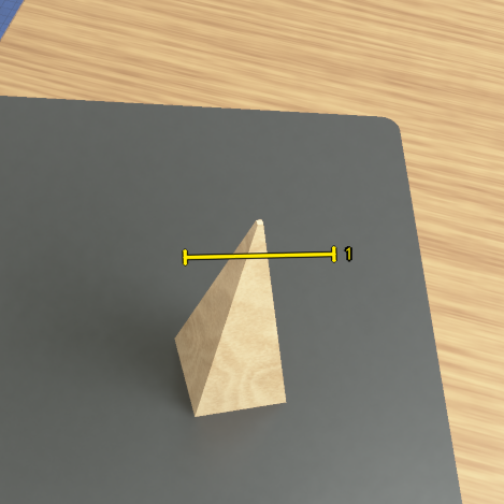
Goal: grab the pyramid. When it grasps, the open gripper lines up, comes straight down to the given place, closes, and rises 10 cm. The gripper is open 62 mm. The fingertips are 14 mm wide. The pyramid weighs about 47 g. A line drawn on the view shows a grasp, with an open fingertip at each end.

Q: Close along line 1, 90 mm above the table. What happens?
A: It's held firmly, and lifts cleanly.
